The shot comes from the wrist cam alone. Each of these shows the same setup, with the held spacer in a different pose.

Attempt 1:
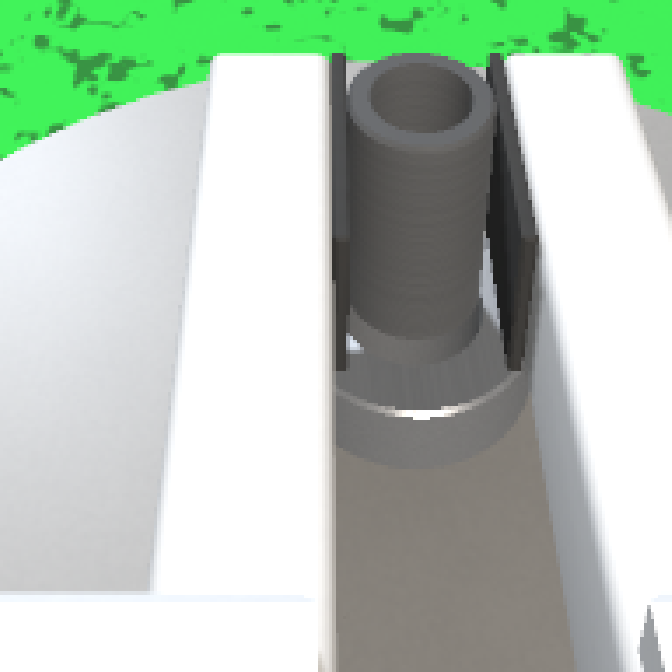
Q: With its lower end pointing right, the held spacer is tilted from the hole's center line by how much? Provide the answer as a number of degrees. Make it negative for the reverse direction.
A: 0
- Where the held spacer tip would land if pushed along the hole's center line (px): [411, 303]

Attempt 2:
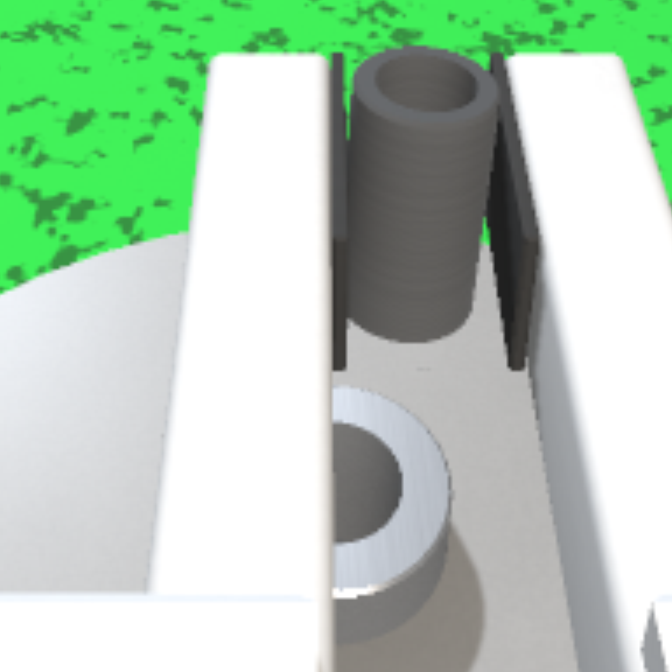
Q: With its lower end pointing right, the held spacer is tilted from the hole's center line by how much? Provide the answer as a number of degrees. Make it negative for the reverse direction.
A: -2
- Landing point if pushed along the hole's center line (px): [389, 482]

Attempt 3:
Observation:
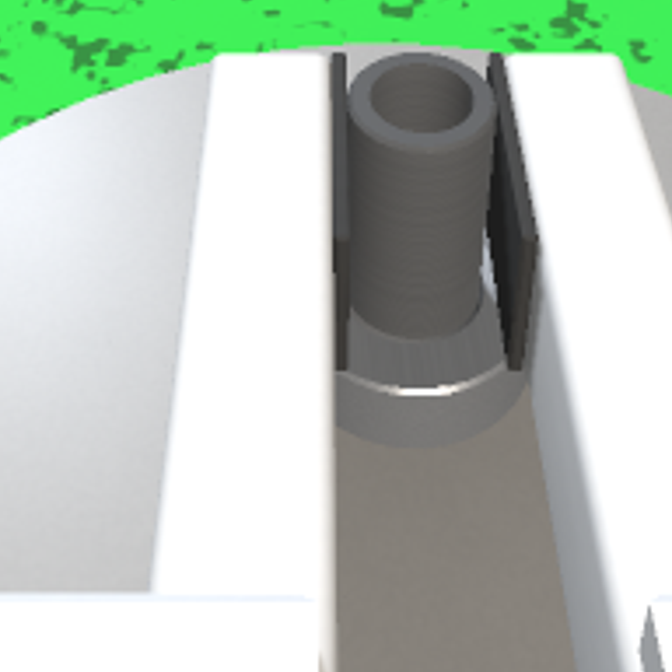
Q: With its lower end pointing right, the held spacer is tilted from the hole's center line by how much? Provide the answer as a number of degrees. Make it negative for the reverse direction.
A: 0
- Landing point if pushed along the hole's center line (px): [411, 283]

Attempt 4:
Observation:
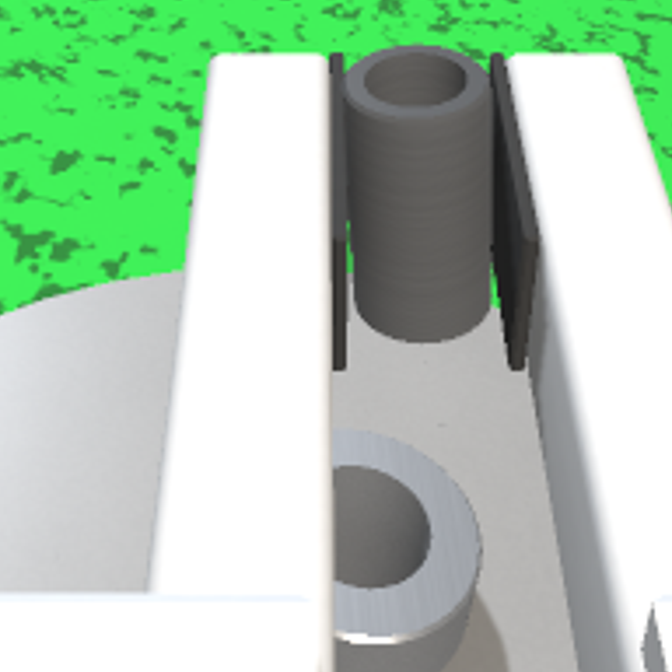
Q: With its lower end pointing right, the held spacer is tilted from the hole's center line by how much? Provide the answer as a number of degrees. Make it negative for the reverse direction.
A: 11
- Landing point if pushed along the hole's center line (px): [378, 503]

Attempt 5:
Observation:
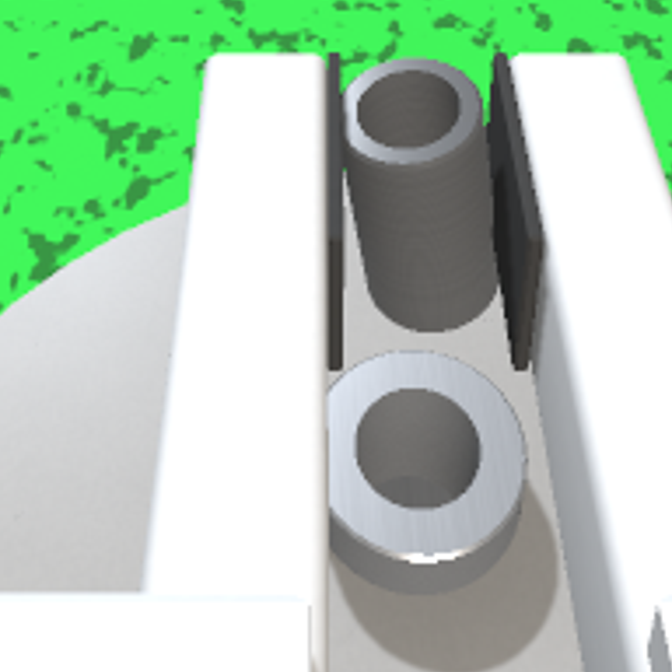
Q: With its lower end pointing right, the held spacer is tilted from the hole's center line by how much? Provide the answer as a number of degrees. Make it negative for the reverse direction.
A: 8
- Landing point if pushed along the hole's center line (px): [418, 447]

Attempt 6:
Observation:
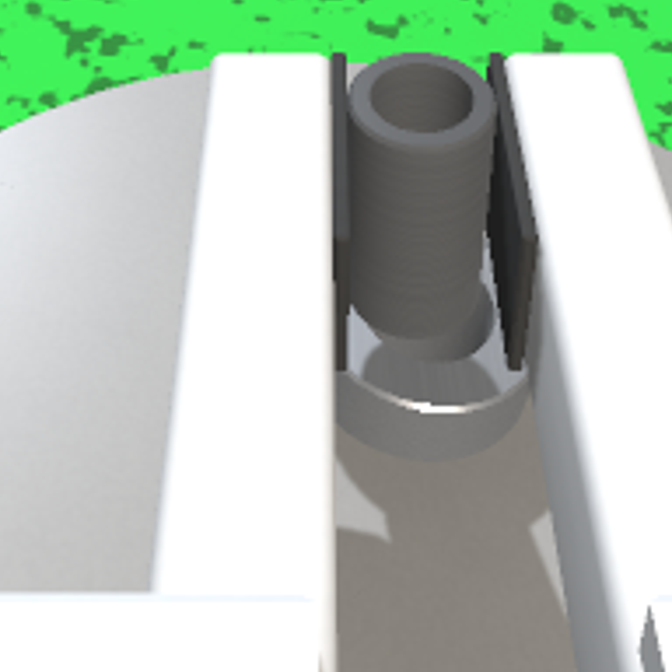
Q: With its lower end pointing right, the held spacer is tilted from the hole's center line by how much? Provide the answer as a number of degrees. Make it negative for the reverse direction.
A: 8
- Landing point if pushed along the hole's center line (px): [400, 329]

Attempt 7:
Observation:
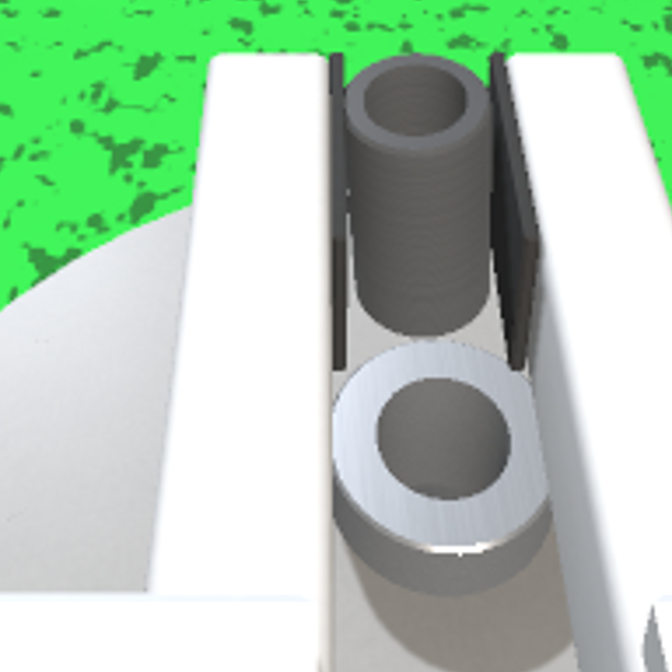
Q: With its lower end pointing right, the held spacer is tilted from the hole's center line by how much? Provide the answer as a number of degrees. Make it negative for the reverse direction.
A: 4
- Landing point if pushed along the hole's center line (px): [413, 427]

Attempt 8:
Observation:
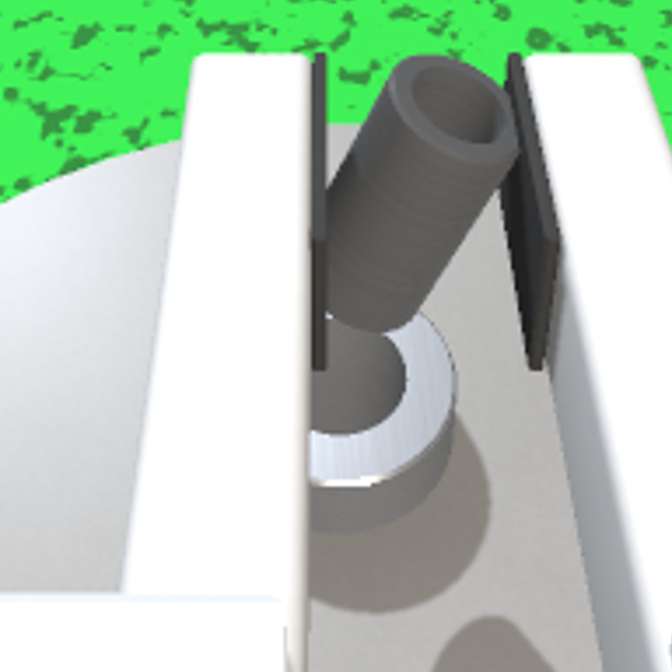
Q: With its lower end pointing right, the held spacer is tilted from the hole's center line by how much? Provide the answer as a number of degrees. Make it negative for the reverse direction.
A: -21
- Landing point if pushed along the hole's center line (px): [356, 385]
